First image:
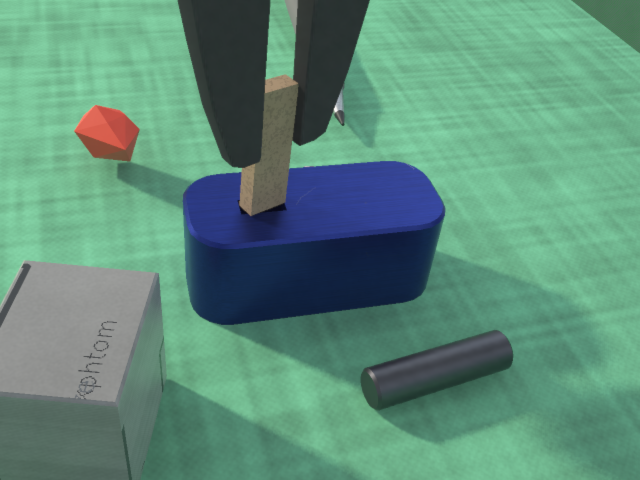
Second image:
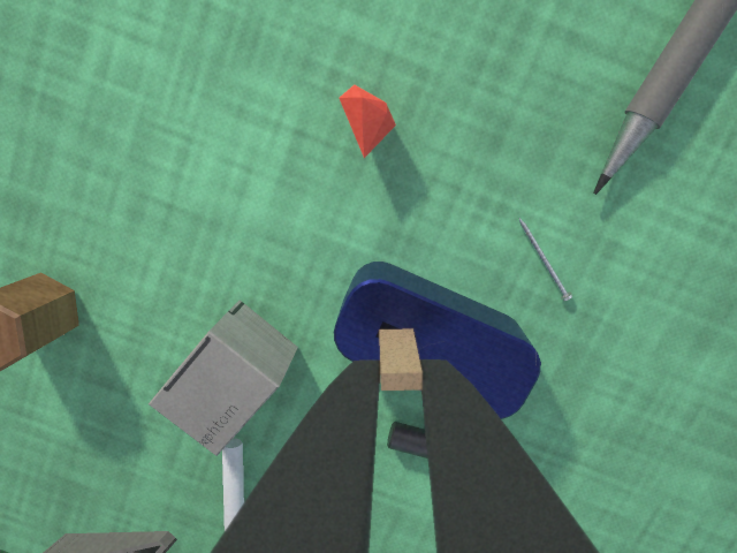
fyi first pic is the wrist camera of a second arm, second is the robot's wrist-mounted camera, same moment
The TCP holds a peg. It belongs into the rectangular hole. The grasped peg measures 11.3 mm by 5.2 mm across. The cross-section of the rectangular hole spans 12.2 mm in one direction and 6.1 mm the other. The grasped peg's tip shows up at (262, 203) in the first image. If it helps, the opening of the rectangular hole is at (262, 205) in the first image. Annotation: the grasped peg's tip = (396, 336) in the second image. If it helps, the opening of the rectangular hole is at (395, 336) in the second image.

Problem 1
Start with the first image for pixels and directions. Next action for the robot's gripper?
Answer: Twist the peg 25° clockwise, as seen from its tail end. Then push it straight in.
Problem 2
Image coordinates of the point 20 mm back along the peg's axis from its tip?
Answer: (268, 140)
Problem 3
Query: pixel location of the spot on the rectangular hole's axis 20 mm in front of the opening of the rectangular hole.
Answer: (265, 142)
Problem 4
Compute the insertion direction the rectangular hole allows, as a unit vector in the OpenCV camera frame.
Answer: [-0.09, 0.75, 0.65]
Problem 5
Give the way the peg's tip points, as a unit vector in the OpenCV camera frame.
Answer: [-0.12, 0.77, 0.63]
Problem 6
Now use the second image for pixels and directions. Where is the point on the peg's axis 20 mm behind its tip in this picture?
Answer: (399, 359)
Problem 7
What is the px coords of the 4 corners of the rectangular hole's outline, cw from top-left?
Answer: (382, 321), (416, 335), (408, 351), (375, 336)
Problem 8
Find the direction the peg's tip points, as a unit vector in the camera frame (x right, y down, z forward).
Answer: [0.01, -0.24, 0.97]
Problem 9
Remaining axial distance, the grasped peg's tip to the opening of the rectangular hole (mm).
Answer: 0 mm
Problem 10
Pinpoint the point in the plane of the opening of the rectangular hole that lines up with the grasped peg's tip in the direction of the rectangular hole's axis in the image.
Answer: (396, 336)
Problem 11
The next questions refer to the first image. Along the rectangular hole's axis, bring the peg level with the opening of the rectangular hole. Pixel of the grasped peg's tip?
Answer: (262, 204)
